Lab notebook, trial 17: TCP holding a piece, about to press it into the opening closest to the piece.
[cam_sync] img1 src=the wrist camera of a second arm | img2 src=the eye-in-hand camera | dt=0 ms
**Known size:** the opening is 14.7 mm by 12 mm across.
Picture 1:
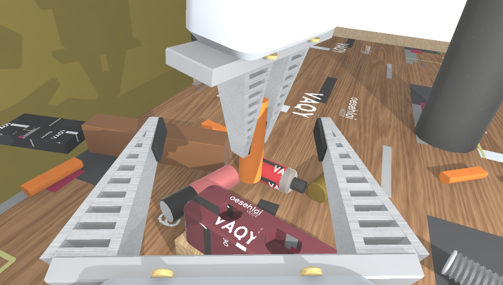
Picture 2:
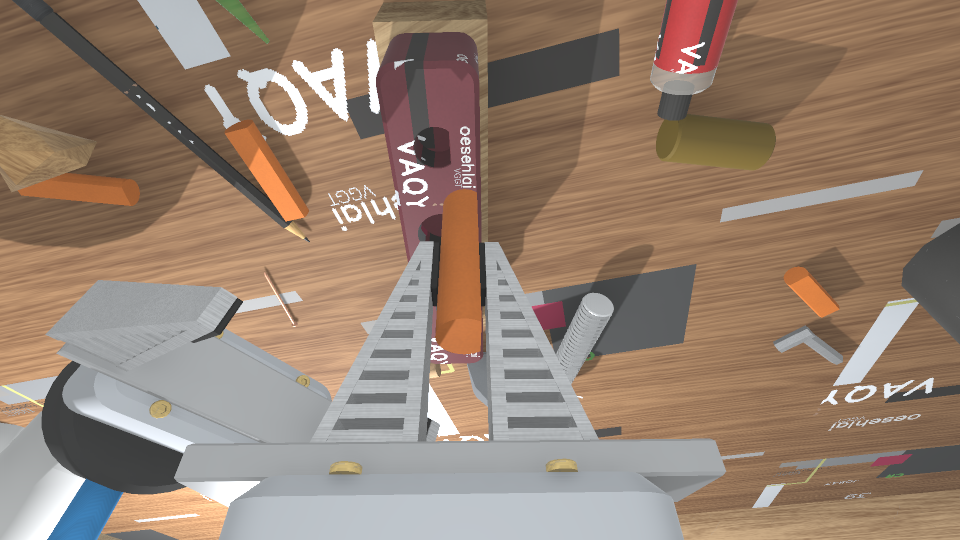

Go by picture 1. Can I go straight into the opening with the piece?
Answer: No. Twist the piece 2 degrees counterclockwise, as seen from its rear end. Shift the piece 10.6 mm left and 4.0 mm closer to the camera. Then slide it straight in.
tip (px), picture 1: (249, 176)
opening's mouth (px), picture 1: (230, 211)
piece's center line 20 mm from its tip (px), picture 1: (251, 147)
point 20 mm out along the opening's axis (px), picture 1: (230, 186)
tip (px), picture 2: (464, 207)
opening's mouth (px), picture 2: (436, 148)
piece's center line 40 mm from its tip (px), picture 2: (464, 307)
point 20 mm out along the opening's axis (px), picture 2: (432, 181)
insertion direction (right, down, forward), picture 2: [-0.02, -0.71, 0.71]
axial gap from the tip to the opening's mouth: 24.8 mm
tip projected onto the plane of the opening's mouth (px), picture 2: (464, 164)
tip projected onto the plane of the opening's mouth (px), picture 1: (247, 207)

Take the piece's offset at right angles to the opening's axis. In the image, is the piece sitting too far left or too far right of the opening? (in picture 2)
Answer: Right

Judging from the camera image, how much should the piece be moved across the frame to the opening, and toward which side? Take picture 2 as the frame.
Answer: 10.0 mm toward the left
